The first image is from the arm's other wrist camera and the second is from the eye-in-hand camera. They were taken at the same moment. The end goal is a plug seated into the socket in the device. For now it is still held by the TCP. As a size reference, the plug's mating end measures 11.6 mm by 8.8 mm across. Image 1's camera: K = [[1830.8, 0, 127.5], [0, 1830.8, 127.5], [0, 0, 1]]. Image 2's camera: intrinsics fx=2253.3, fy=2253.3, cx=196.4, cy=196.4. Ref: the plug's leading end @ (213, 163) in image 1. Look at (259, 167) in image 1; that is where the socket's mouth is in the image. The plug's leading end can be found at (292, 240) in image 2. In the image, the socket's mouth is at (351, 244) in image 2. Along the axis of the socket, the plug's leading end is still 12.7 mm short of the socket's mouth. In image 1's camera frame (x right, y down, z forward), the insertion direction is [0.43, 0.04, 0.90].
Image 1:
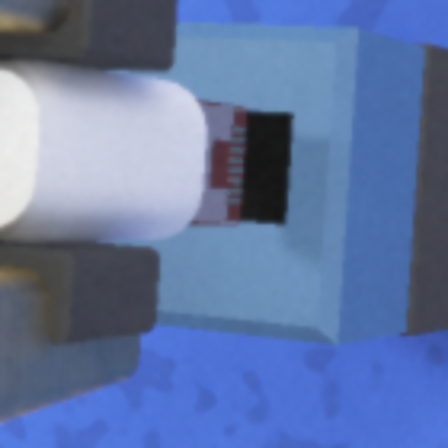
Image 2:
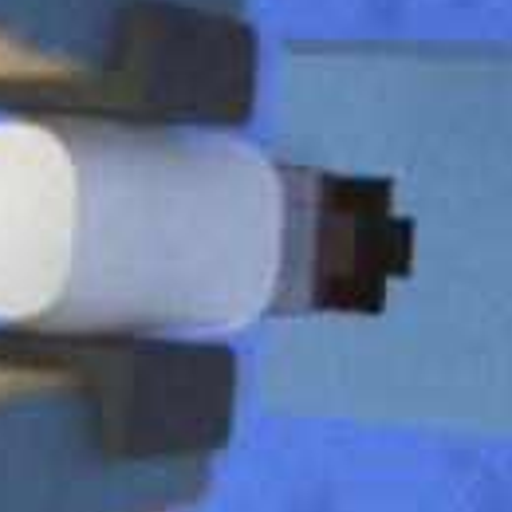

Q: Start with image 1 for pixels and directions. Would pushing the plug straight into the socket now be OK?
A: Yes. It's lined up and straight, so slide it straight in.
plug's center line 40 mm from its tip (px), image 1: (17, 150)
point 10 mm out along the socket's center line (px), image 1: (223, 164)
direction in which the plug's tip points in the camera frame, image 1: [0.43, 0.04, 0.90]
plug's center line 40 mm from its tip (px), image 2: (48, 223)
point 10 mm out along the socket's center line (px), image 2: (306, 241)
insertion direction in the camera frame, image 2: [0.43, 0.05, 0.90]
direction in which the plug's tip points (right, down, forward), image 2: [0.43, 0.04, 0.90]
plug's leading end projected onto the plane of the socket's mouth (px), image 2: (350, 244)
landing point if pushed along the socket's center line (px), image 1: (260, 167)
